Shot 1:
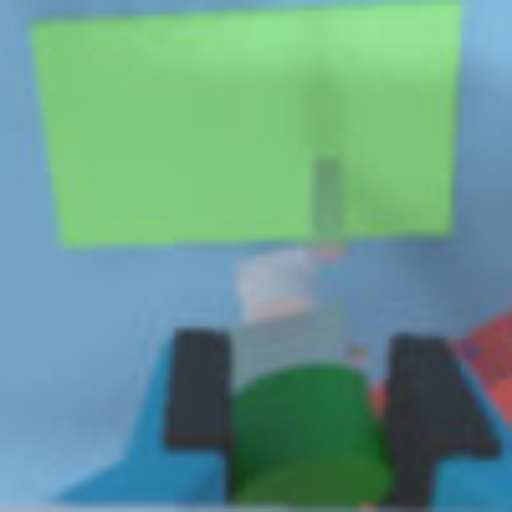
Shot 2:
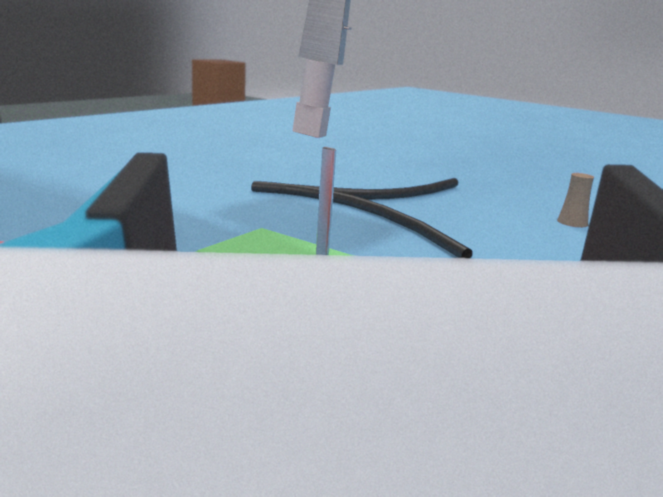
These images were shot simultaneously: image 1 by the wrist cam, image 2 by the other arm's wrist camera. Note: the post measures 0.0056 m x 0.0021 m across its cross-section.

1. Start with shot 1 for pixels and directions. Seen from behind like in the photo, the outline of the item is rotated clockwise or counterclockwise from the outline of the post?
counterclockwise
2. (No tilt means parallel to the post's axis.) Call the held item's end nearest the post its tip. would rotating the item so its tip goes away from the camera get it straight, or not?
no
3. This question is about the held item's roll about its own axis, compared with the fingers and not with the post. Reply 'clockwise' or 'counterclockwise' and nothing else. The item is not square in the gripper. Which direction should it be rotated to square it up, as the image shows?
clockwise
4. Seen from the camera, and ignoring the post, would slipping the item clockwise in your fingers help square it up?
Yes
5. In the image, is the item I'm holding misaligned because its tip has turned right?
No
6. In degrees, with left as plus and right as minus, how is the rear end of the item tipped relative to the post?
-4°
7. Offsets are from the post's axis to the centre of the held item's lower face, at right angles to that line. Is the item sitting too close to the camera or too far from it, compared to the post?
Too far
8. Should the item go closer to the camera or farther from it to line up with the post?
Closer
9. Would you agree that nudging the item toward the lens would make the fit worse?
No
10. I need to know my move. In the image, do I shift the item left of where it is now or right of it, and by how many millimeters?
Right of it, 7.3 mm
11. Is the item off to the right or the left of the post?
It's off to the left.
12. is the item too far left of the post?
yes
